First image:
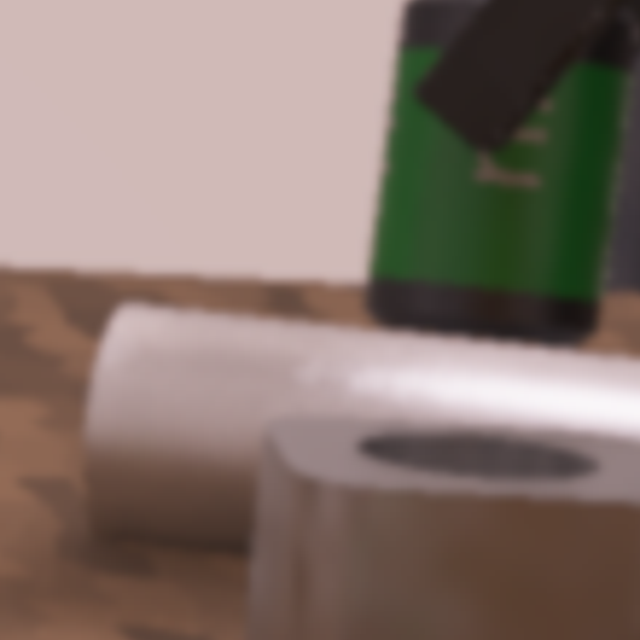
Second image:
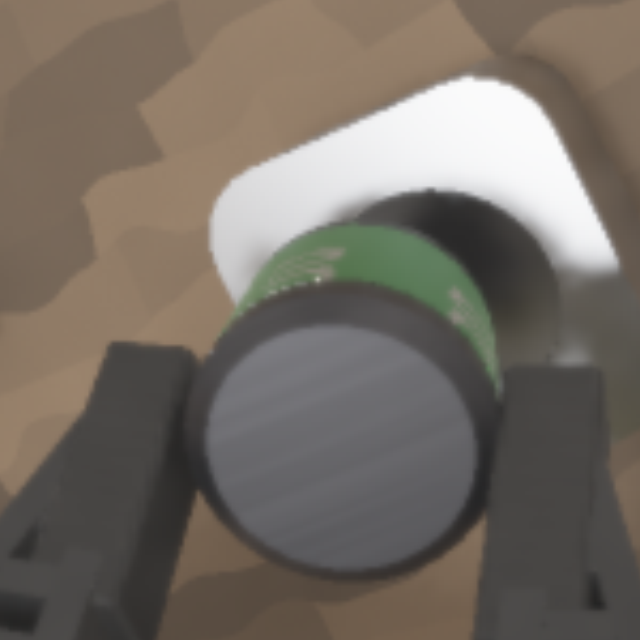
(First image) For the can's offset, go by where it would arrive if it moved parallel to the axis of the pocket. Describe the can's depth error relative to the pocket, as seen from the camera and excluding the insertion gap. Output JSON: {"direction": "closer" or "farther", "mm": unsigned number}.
{"direction": "closer", "mm": 4}
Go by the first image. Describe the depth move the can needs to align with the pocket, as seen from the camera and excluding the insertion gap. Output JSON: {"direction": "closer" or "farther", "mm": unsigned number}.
{"direction": "farther", "mm": 4}
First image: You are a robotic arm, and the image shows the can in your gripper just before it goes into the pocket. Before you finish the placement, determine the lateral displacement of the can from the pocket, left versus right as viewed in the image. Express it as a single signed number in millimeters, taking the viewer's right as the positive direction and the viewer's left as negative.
-1 mm
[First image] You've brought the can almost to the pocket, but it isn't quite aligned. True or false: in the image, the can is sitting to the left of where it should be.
True
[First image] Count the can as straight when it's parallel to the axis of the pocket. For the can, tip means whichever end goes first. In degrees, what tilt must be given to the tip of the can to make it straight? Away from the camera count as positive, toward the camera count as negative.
+9°
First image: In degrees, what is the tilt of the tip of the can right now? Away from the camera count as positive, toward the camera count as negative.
-9°
